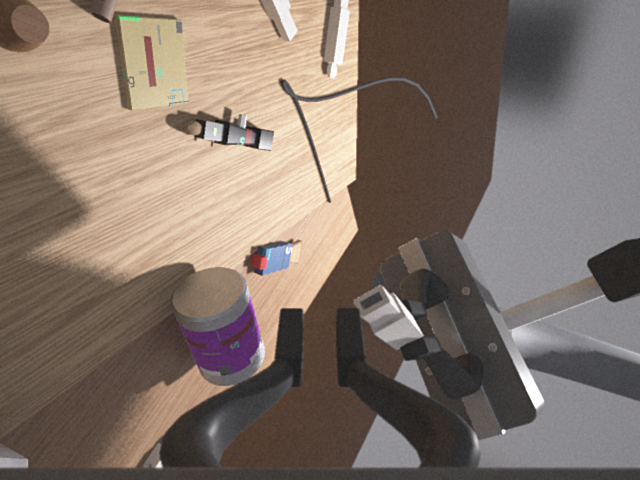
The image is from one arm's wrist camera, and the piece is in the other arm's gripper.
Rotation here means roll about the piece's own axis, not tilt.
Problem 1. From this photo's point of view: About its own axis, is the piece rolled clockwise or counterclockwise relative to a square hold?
Counterclockwise

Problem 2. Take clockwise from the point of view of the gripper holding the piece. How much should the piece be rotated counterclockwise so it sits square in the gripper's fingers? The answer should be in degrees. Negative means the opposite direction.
7.9
